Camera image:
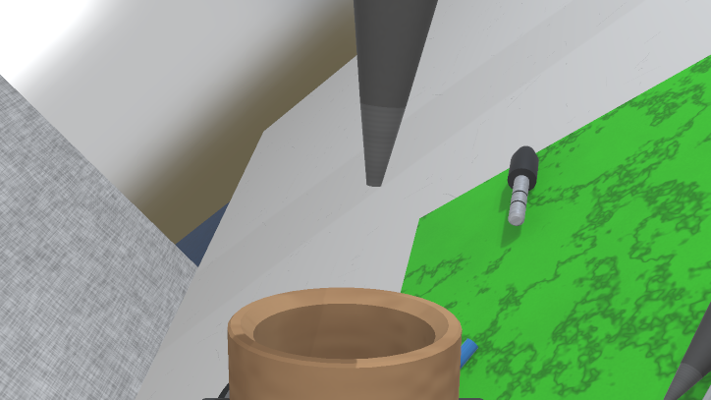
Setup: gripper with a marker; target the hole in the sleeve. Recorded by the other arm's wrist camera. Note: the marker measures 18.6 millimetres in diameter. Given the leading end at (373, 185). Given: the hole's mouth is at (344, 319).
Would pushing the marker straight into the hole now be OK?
Not yet. Tilt the marker's tail end 5° to the left and 4° further from the camera, pivoting on its leading end. Move the marker 3.7 mm to the left and 3.6 mm further from the camera. Then guide it straight in.
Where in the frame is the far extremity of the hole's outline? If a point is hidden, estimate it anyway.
(345, 293)
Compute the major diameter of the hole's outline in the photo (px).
183 px
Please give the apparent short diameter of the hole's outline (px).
60 px
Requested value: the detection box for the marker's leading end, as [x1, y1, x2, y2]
[366, 183, 381, 186]
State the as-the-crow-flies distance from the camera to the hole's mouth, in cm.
9.9 cm
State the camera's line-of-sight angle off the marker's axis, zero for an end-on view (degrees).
77°
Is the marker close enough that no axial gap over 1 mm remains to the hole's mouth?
no
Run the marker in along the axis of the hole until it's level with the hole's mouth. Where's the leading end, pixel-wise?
(371, 329)
